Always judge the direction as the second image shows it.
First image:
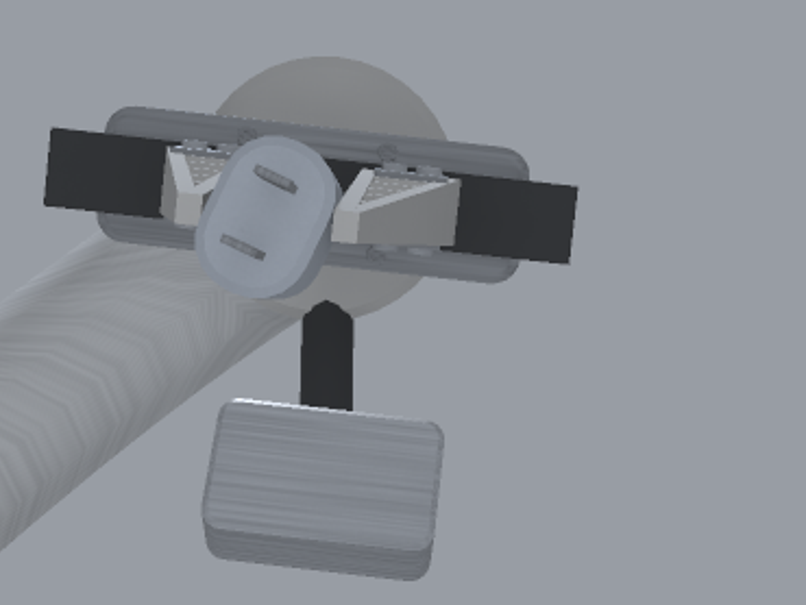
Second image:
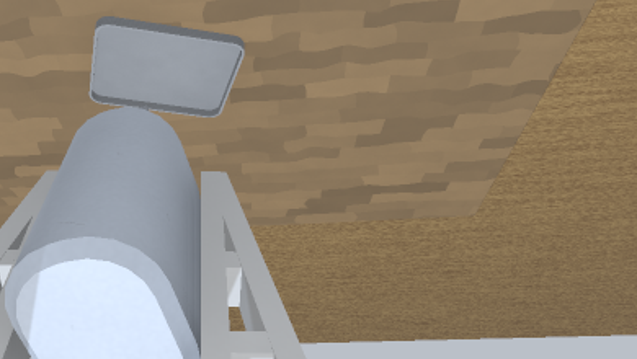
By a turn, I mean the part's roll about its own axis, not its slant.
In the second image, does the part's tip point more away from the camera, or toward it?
Away
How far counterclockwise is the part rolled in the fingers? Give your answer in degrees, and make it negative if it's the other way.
19
